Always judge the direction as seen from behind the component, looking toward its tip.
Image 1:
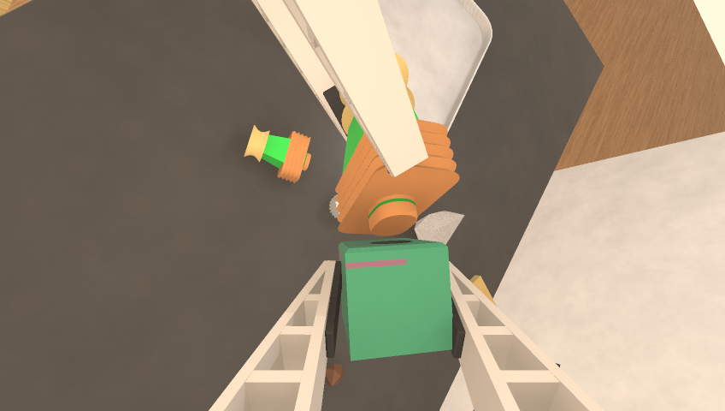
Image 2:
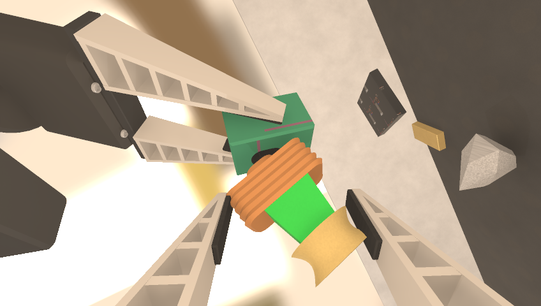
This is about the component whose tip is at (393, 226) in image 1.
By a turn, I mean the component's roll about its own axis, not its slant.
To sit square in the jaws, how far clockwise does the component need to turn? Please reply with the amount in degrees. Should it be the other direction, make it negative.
14
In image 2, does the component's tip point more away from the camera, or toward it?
Away
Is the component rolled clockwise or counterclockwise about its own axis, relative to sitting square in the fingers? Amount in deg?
14° counterclockwise
